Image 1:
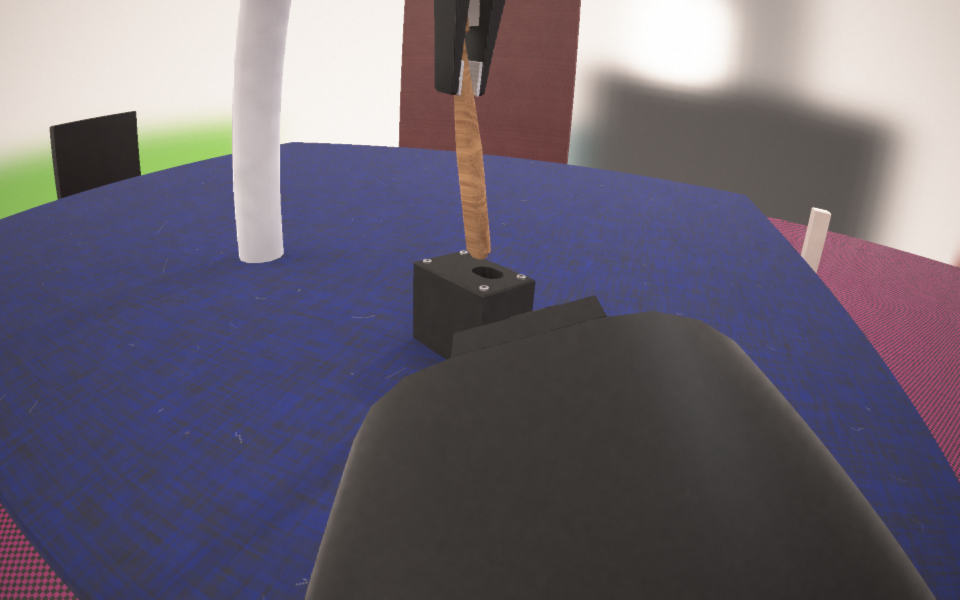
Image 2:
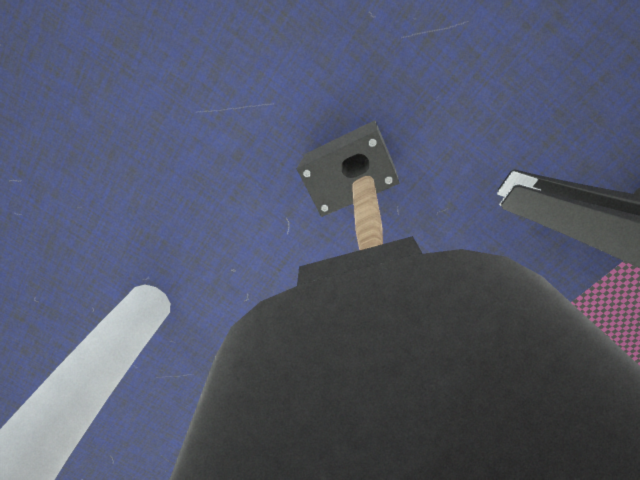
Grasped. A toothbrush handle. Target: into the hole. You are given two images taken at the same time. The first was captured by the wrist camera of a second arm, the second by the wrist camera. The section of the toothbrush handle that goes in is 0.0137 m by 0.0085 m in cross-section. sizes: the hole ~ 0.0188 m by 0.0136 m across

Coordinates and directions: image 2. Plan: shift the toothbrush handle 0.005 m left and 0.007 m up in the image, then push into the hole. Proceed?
No. Swing the toothbrush handle's back end 4° left and 10° up in the image, pivoting on its leading end. Roll it 4° clockwise, as seen from its back end. Then make that move, and push it straight in.
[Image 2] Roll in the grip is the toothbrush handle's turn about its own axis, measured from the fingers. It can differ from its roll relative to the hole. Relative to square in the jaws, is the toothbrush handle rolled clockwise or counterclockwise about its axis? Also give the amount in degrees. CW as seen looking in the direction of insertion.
Counterclockwise, 13°
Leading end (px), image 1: (479, 256)
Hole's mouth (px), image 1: (487, 272)
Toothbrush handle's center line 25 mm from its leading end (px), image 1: (474, 210)
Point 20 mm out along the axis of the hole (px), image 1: (490, 236)
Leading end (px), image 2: (362, 181)
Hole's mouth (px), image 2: (355, 166)
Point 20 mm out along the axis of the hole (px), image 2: (354, 174)
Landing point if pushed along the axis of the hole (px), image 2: (362, 176)
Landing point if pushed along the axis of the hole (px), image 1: (478, 276)
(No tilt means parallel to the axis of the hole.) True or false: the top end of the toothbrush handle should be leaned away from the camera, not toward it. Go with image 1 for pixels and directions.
True
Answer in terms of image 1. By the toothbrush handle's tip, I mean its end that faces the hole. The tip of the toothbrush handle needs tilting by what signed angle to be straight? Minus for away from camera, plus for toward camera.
+6°
